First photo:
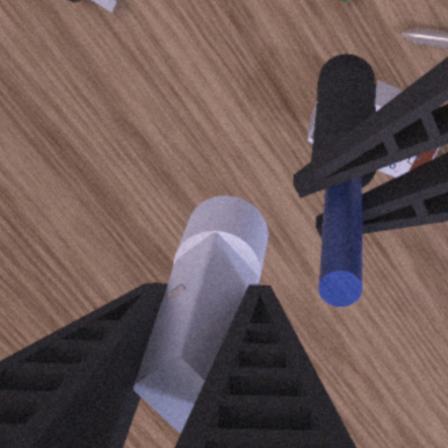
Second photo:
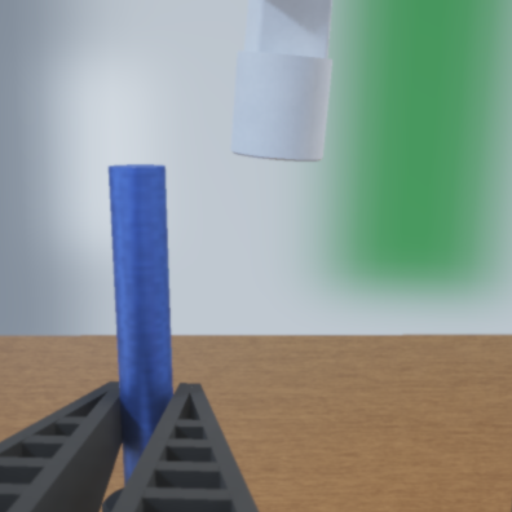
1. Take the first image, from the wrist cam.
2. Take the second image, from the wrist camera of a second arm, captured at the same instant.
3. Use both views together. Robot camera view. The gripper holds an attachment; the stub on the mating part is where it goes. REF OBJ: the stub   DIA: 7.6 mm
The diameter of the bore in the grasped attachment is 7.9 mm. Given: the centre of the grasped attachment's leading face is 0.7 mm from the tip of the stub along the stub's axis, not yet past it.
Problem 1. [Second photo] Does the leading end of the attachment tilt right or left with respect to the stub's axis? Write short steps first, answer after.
Leading end at (276, 156)
10 mm back along its center line: (282, 83)
If it were straight, that would be at (276, 83)
The difference has a component of 5.6 px right
At about 7.07 px/mm, that's 5.6 / 7.07 = 0.8 mm
Its rear end leans asin(0.8 / 10) = 5° that way, so its leading end points left
So: left
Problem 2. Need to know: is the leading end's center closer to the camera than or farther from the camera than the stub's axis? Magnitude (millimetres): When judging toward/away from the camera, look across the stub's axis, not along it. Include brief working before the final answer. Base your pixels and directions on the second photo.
The second photo: leading end at (276, 156), stub at (136, 165)
The first photo: leading end at (228, 232), stub at (340, 289)
Let g be the gap along the axis, d the offset away from the second photo's camera, and s the offset to the right in the second photo
s ≈ 19.3 mm
In the second photo it looks 1.2 mm out along the axis: 1.0 g + 0.06 d = 1.2
In the first photo it looks -18.9 mm across the axis (right is positive): -0.86 d - 0.51 s = -18.9
Solving: g = 0.6 mm, d = 10.5 mm
So: 10.5 mm farther
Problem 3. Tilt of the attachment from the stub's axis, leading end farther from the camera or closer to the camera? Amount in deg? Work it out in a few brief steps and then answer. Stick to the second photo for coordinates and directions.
If it were straight, the attachment would be seen about 87° from end-on
It's seen about 85° from end-on
Its rear end leans 87 - 85 = 2° closer to the camera, so its leading end points farther from the camera
So: 2 deg farther
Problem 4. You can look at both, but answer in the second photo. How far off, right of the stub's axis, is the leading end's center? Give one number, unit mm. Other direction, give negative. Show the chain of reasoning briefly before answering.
Leading end at (276, 156), stub at (136, 165)
Gap along the axis ≈ 0.7 mm
Pushed straight on, it lands at (276, 161)
Its miss has a component of 139.4 px right
Scale that way ≈ 7.23 px/mm
Offset = 139.4 / 7.23 = 19.3 mm
So: 19.3
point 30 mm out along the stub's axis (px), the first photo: (336, 403)
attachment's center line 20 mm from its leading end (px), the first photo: (211, 290)
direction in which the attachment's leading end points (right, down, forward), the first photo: [0.02, -0.49, 0.87]
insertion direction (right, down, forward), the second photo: [0.00, 0.95, 0.30]
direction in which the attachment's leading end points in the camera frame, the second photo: [-0.08, 0.94, 0.33]
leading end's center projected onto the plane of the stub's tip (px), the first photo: (228, 230)
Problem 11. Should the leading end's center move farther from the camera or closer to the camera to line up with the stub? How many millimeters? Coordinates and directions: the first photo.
9.0 mm farther
